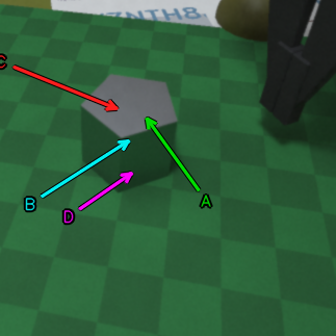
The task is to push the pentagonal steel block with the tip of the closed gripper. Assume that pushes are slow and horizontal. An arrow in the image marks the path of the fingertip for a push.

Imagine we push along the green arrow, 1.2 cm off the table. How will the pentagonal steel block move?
It slides, and turns counterclockwise by about 65° (seen from above).
